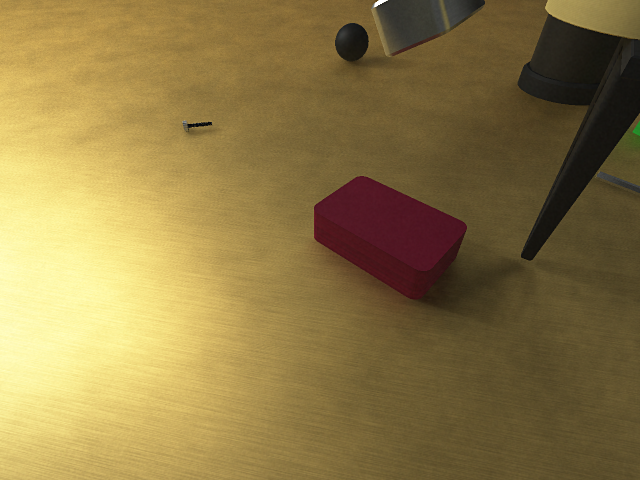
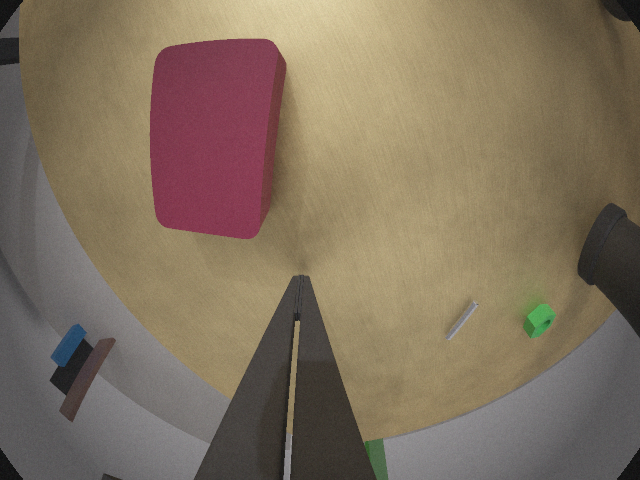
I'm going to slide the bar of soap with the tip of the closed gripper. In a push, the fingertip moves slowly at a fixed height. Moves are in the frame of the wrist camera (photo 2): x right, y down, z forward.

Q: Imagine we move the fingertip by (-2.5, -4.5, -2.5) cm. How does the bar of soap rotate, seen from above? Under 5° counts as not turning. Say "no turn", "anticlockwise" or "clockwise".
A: no turn

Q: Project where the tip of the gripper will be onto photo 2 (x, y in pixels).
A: (242, 188)

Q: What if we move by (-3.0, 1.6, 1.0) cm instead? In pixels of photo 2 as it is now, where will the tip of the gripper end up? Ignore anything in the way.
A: (254, 301)
